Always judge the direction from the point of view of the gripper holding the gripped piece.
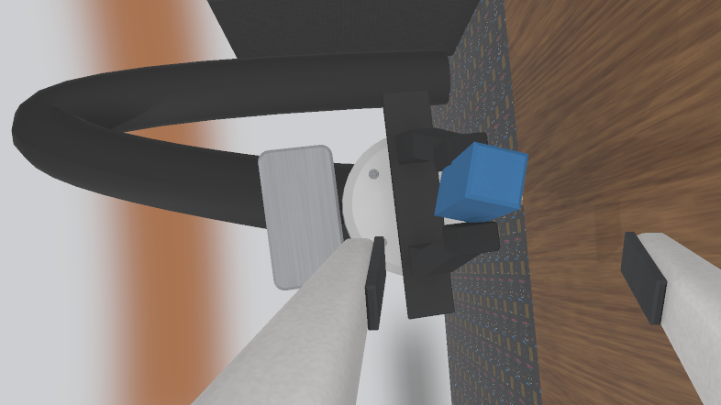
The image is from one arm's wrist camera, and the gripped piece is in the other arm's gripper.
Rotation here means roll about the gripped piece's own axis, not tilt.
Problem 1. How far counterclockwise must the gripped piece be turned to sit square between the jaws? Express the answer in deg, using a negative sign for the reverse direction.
-18
